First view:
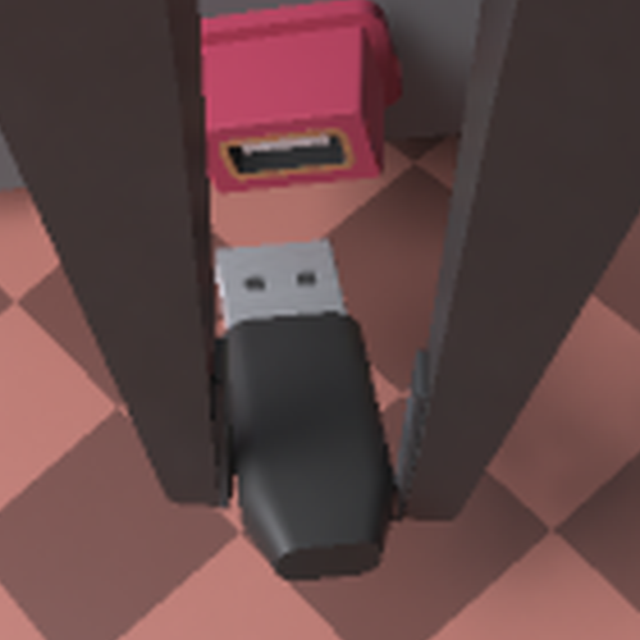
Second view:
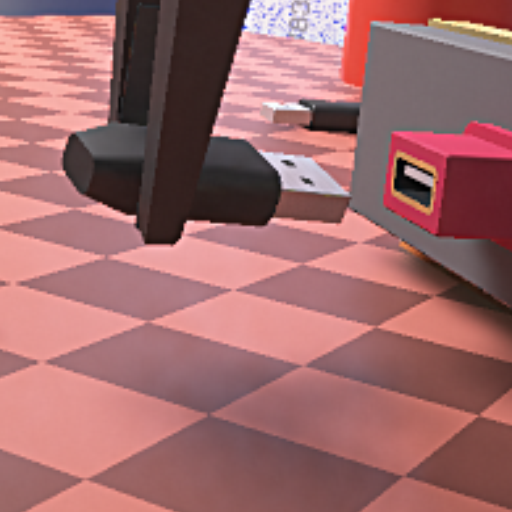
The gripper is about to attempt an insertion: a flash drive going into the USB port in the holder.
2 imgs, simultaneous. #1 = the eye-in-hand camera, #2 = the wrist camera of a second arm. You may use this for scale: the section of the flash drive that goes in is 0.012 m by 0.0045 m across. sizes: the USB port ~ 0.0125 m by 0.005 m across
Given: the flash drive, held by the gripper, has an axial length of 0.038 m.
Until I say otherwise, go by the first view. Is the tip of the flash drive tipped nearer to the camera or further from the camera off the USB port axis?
further

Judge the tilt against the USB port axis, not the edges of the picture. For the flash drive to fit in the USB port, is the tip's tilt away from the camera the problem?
Yes

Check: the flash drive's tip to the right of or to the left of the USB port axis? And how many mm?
left, 0.6 mm

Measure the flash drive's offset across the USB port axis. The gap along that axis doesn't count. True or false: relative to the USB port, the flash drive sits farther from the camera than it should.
True

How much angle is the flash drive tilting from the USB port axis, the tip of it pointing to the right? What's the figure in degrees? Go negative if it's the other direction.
-11

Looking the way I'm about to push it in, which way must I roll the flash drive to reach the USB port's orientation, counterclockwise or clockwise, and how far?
Counterclockwise, 15°.

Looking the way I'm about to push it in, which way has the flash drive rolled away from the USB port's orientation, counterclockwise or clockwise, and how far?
Clockwise, 15°.
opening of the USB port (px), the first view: [286, 154]
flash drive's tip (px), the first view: [273, 257]
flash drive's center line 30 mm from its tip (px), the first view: [315, 485]
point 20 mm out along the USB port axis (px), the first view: [275, 302]
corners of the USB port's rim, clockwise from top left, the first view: [225, 146], [338, 133], [347, 163], [238, 175]
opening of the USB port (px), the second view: [413, 181]
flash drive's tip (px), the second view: [325, 190]
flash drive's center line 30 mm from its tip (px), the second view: [137, 169]
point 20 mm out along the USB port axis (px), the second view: [281, 175]
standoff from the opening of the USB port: 12.6 mm
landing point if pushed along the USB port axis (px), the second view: [407, 194]
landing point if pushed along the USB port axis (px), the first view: [280, 167]

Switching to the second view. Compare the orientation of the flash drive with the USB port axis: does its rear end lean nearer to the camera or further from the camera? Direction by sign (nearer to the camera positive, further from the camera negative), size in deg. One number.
14

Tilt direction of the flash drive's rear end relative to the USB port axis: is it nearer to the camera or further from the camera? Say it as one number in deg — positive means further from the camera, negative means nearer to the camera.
-14
